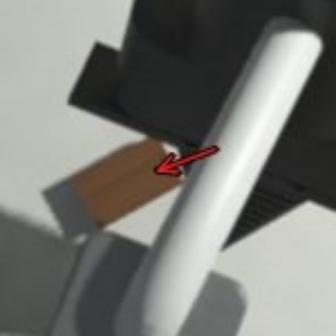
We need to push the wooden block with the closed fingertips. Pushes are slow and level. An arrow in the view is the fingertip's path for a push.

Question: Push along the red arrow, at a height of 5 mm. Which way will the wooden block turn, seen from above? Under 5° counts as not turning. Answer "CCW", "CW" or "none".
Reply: none

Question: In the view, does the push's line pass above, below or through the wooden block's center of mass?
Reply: Through it

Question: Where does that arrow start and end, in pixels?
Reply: From (215, 149) to (158, 170)
